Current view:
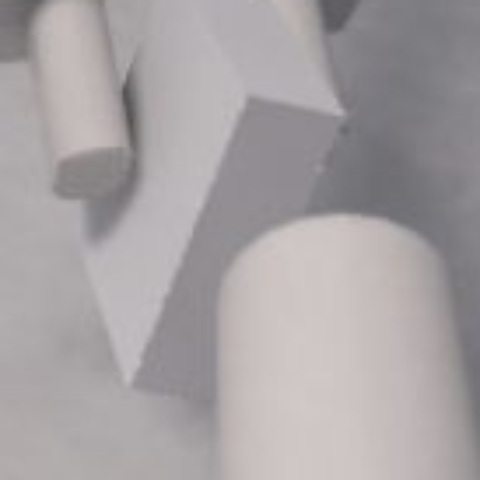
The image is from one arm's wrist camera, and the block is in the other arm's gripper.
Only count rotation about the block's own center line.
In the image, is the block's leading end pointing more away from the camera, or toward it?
toward
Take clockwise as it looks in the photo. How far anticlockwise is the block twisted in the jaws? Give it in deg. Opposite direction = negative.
-19
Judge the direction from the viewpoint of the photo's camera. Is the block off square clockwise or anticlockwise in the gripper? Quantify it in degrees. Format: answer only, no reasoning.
clockwise, 19 degrees
